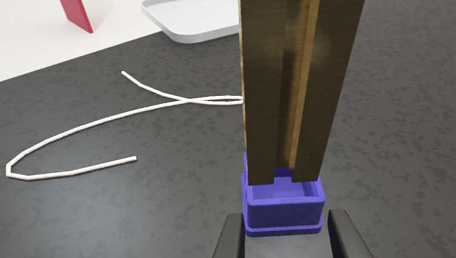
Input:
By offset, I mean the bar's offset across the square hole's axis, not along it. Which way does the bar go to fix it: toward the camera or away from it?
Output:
Away from the camera, 14 mm.
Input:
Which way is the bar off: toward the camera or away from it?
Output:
Toward the camera, 14 mm.
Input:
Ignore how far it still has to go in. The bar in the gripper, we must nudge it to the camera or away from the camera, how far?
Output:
Away from the camera, 14 mm.
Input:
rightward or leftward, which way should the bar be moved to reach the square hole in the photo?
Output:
rightward
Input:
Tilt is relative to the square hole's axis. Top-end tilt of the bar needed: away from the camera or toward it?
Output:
The top end needs tilting 6° away from the camera.
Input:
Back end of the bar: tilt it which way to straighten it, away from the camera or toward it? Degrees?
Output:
Away from the camera, 6°
